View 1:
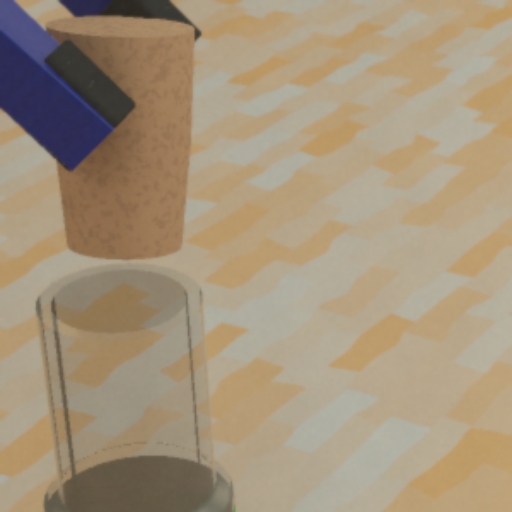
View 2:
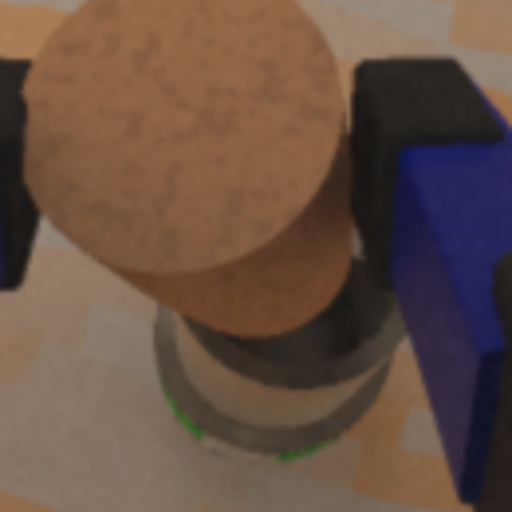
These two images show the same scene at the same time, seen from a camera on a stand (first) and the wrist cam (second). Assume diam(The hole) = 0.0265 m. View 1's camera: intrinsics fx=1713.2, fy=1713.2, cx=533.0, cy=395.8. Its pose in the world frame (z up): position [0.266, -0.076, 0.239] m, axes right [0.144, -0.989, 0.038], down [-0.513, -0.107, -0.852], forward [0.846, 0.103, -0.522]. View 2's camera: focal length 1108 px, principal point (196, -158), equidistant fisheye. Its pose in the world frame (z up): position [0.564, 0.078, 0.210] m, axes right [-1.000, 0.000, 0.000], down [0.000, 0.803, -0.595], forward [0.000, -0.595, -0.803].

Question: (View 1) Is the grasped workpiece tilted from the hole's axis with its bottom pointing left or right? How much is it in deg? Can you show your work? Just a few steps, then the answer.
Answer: Bottom at (125, 244)
30 mm back along its center line: (122, 93)
If it were straight, that would be at (111, 102)
The difference has a component of 11.8 px right
At about 5.38 px/mm, that's 11.8 / 5.38 = 2.2 mm
Its top leans asin(2.2 / 30) = 4° that way, so its bottom points left
Final answer: Left, 4°
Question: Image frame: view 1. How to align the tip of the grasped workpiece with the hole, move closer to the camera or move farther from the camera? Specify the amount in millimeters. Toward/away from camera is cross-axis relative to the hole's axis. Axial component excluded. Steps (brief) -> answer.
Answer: View 1: bottom at (125, 244), hole at (119, 300)
View 2: bottom at (257, 245), hole at (300, 263)
Let g be the gap along the axis, d the offset away from view 1's camera, and s the offset to the right in view 1
s ≈ 2.1 mm
In view 1 it looks 10.9 mm out along the axis: 0.88 g + 0.47 d = 10.9
In view 2 it looks 0.5 mm out along the axis: 0.27 g - 0.65 d + 0.72 s = 0.5
Solving: g = 9.5 mm, d = 5.5 mm
Final answer: Closer, 5.5 mm
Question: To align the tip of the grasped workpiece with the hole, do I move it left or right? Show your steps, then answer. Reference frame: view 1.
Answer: Bottom at (125, 244), hole at (119, 300)
Gap along the axis ≈ 9.4 mm
Pushed straight in, it lands at (129, 287)
Its miss has a component of 10.6 px right
Scale that way ≈ 5.14 px/mm
Offset = 10.6 / 5.14 = 2.1 mm
Final answer: Left
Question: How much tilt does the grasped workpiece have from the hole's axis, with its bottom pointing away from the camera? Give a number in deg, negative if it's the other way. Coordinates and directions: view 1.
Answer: -11
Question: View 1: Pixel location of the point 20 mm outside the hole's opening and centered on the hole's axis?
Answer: (110, 208)
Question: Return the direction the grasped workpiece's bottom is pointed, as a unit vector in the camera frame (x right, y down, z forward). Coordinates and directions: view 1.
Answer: [-0.06, 0.94, 0.34]
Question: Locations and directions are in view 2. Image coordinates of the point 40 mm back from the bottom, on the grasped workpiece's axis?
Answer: (182, 123)
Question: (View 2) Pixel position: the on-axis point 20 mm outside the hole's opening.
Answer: (315, 216)
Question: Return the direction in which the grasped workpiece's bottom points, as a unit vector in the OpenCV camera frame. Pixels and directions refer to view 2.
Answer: [0.21, 0.58, 0.79]
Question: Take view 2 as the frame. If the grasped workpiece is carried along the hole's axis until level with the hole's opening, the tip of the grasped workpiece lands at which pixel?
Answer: (253, 265)
